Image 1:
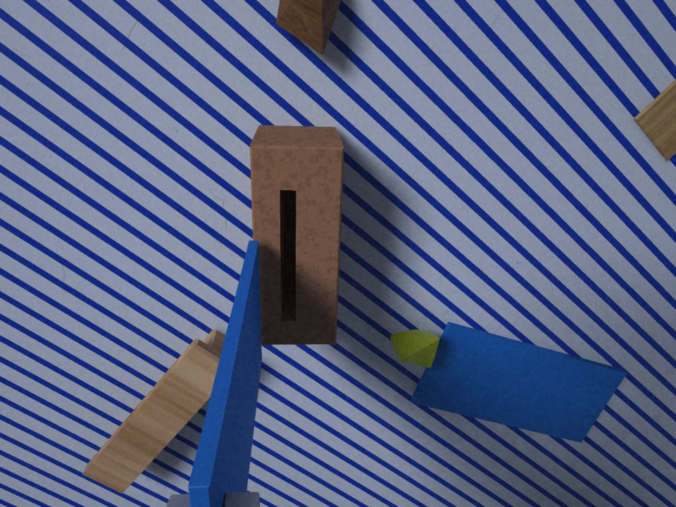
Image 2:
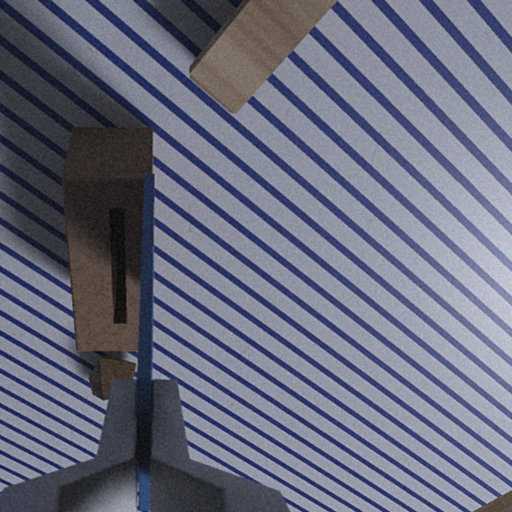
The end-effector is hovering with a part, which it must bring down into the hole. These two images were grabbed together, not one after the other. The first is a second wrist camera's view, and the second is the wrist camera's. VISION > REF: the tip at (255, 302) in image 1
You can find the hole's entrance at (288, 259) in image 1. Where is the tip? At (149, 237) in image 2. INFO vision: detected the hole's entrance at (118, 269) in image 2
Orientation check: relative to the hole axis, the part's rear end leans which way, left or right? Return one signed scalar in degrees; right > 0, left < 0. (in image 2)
0.0
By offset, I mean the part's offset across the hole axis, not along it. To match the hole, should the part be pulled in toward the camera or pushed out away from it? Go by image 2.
Pushed out
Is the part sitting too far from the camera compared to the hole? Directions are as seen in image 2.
No
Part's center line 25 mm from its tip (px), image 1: (248, 349)
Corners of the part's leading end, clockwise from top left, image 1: (249, 240), (258, 240), (262, 359), (253, 359)
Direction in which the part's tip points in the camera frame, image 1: [-0.07, -0.39, 0.92]
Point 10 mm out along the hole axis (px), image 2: (117, 288)
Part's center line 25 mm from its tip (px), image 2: (148, 284)
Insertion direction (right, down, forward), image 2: [0.01, -0.67, 0.74]
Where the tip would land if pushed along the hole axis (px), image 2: (149, 232)
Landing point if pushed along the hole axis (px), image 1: (256, 298)
